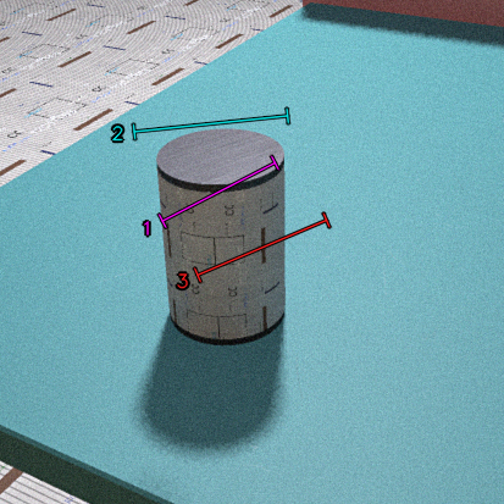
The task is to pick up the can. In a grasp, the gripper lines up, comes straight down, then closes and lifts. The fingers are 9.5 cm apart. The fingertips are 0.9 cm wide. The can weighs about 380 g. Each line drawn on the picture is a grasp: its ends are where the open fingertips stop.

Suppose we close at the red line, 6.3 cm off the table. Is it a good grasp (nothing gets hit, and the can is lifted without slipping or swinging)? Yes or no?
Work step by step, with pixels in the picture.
Open fingertips: [197, 275] and [326, 220]
Way in: clear.
The fingers overlap it by 4.7 cm from their tips.
They meet a corner or a slope.
That's too steep for friction to hold.
Answer: No
